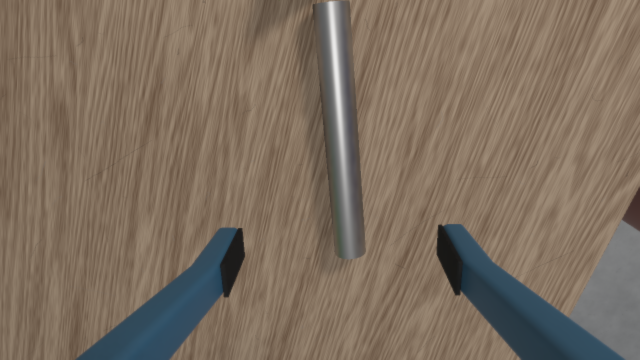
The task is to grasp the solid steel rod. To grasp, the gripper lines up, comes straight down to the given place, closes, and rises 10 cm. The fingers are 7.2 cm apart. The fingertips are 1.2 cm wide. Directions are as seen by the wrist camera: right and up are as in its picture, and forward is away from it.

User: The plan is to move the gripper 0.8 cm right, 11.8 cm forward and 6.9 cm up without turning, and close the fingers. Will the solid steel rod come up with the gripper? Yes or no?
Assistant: Yes

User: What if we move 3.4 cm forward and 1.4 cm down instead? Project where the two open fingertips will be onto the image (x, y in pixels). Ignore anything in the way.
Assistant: (257, 261) and (416, 259)

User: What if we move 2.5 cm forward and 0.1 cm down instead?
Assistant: (254, 236) and (420, 233)
